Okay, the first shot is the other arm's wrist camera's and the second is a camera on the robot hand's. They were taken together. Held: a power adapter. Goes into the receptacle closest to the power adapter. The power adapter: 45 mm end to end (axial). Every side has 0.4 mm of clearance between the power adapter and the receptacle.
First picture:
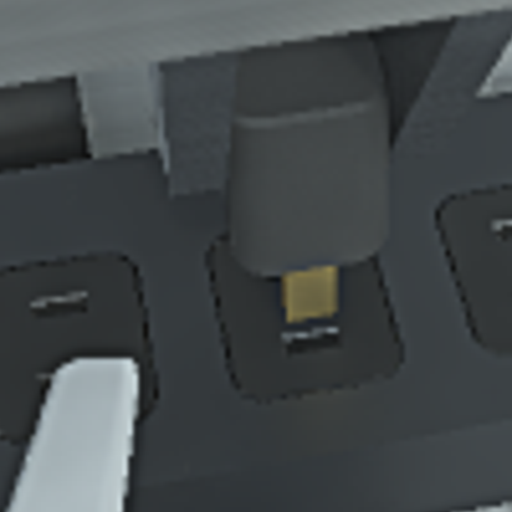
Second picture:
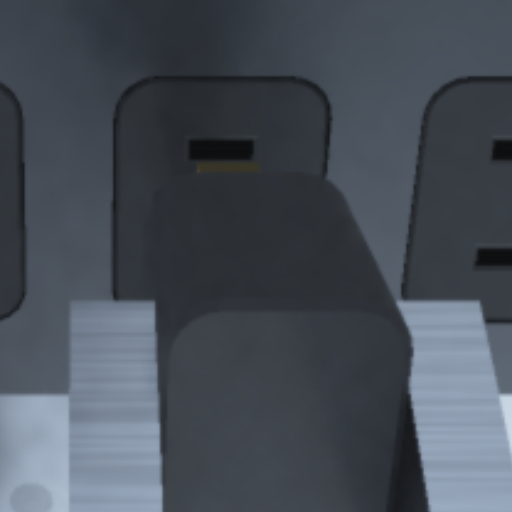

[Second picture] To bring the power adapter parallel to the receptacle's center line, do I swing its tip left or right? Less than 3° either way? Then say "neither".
neither
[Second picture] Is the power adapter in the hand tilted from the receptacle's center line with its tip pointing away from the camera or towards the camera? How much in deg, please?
0°
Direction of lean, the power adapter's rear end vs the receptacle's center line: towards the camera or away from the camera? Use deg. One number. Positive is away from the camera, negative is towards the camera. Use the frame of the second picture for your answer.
0
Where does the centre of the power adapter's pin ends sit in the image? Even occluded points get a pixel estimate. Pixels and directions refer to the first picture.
[301, 276]
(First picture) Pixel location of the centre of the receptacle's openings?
[302, 303]
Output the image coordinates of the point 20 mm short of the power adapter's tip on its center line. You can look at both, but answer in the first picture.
[297, 181]
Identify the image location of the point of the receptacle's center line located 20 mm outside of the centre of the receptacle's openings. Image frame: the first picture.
[298, 212]
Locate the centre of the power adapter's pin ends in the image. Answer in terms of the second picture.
[223, 224]
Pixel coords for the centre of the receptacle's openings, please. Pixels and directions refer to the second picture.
[218, 205]
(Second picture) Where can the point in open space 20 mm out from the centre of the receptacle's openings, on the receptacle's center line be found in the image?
[237, 280]
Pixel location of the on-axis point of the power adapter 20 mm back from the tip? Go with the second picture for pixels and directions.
[244, 305]
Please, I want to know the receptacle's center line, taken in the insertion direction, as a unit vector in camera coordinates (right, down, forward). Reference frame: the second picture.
[0.00, -0.47, 0.88]
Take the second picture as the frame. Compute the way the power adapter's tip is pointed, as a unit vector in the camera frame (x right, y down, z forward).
[0.00, -0.47, 0.88]
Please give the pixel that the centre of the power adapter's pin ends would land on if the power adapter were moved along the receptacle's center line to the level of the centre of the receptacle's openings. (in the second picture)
[218, 204]
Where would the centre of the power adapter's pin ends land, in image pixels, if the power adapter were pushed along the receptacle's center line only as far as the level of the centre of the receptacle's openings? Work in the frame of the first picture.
[302, 302]
